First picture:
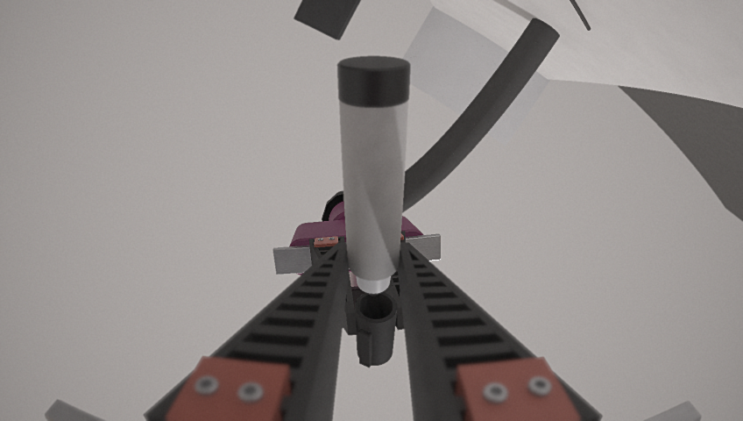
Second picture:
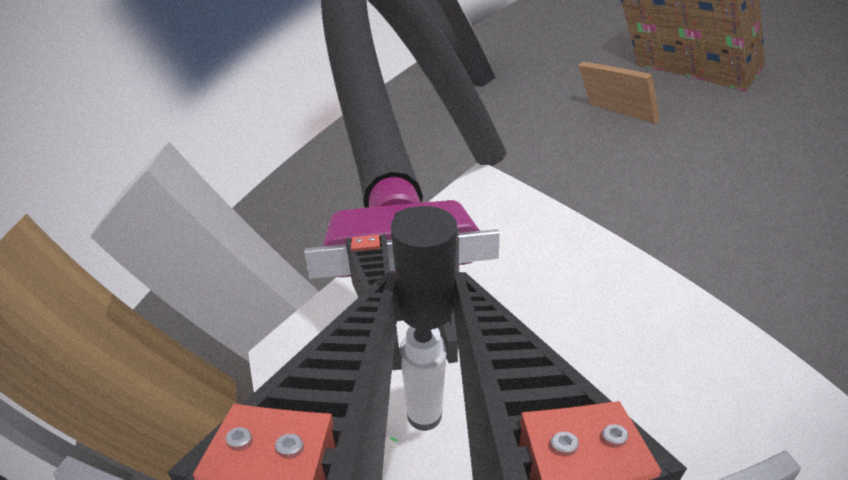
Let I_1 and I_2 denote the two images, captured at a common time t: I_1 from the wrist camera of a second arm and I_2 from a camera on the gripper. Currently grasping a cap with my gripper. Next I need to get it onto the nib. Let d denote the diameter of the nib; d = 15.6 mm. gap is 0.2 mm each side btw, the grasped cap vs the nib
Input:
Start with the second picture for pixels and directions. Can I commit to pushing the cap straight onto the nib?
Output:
Not yet. Tilt the cap's back end 2 degrees towards the camera, pivoting on its leading end. Move the cap 1.4 mm left and 1.0 mm away from the camera. Then push it straight on.
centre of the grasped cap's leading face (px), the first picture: (376, 305)
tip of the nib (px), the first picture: (373, 292)
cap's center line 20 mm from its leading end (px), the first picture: (375, 330)
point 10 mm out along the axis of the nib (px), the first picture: (373, 305)
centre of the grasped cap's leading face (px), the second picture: (426, 309)
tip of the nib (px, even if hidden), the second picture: (422, 324)
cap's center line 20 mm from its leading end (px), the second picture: (425, 271)
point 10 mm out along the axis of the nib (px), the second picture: (422, 309)
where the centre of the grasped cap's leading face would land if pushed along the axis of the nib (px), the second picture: (426, 326)
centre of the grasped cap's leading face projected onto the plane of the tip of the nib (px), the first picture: (376, 290)
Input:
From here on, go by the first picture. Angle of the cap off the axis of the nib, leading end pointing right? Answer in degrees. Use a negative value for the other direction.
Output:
0
